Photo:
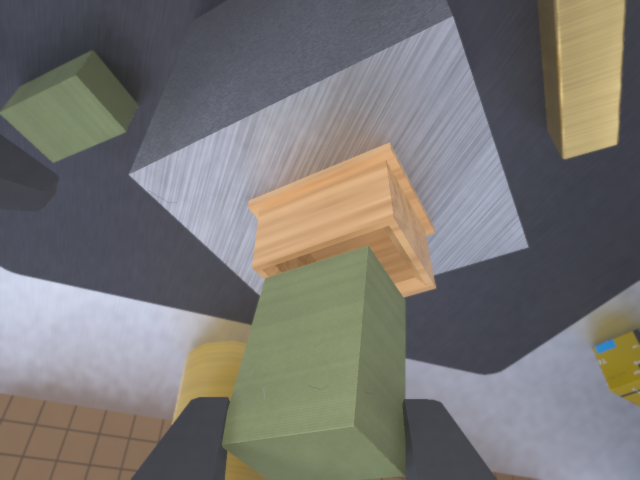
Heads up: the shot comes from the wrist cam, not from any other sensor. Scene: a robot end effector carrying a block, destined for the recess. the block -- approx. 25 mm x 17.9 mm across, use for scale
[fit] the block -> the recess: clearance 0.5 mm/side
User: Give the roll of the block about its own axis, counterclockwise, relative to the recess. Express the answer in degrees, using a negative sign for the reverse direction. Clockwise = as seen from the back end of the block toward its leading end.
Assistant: 2.4
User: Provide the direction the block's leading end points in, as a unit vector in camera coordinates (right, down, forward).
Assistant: [0.13, -0.69, 0.72]
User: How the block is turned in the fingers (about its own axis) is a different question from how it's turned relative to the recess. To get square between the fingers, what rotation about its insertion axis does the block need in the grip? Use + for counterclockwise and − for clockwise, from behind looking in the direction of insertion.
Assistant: -31.1°
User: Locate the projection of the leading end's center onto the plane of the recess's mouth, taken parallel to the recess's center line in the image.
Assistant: (334, 276)
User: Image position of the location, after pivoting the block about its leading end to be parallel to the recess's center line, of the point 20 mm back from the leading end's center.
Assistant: (336, 374)
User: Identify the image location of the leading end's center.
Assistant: (335, 288)
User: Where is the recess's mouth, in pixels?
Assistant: (346, 278)
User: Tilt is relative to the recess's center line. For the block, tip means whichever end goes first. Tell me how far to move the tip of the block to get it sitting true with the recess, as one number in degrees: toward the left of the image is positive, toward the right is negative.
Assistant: 6.8°
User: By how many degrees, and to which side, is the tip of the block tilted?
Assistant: 6.8° to the right
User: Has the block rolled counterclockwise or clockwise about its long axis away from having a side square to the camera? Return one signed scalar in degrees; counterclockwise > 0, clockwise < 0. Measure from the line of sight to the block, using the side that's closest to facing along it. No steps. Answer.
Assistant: 34.4
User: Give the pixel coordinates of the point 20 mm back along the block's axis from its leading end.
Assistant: (323, 369)
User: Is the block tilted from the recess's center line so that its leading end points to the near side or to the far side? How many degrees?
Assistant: 4.8° to the far side
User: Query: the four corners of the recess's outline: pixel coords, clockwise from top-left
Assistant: (274, 271), (383, 234), (416, 284), (315, 313)
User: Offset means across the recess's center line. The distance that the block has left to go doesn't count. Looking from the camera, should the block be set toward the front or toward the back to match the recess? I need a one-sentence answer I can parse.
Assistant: It should be set toward the back.
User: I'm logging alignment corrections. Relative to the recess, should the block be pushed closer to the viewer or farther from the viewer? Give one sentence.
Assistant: It should be pushed farther from the viewer.
